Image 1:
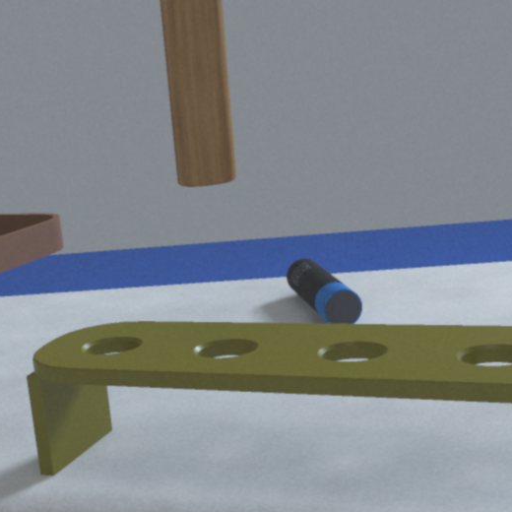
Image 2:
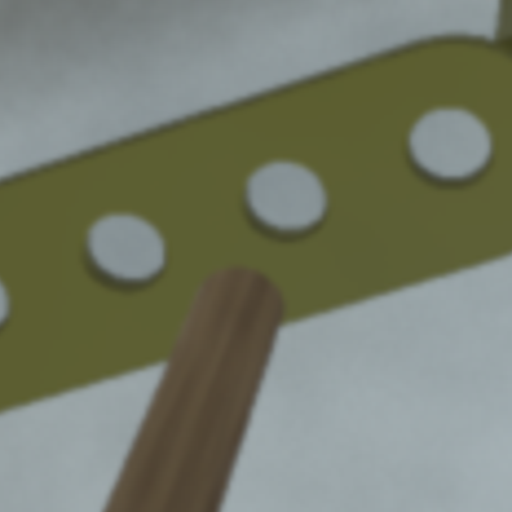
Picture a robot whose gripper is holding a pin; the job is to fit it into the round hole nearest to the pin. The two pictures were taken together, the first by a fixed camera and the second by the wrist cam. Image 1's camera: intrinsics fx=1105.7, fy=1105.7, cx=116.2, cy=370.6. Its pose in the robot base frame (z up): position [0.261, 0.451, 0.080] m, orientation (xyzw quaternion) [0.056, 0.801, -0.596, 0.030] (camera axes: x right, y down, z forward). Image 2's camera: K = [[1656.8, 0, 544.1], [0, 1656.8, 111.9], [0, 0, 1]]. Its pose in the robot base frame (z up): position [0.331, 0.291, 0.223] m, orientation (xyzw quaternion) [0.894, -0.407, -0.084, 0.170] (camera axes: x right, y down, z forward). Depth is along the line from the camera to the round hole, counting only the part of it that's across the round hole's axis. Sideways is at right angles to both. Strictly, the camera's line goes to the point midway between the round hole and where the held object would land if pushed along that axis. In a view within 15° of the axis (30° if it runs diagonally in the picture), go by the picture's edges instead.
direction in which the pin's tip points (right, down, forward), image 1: [0.11, 0.95, 0.29]
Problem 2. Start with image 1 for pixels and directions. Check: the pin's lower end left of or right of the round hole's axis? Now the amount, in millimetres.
0.6 mm left
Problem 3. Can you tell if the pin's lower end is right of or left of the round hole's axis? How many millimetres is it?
0.6 mm left
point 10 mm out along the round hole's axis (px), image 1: [221, 294]
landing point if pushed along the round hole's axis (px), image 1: [222, 349]
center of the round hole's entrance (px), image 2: [284, 202]
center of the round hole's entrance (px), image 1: [225, 348]
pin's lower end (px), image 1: [207, 182]
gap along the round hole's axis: 30.4 mm
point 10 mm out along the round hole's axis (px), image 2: [271, 235]
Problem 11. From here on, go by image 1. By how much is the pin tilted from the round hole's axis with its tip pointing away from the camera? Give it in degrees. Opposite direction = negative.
0.0
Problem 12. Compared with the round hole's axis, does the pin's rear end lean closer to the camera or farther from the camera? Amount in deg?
0.0°
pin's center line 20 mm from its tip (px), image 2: [206, 396]
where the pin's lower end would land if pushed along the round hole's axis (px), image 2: [282, 194]
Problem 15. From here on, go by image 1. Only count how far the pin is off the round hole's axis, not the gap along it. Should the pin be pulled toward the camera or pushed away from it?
pushed
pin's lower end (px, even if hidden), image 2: [240, 304]
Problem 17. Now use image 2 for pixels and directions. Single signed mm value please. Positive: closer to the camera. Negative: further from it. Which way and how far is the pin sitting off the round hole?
1.0
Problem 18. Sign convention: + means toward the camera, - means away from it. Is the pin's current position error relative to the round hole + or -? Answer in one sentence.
The error is +.
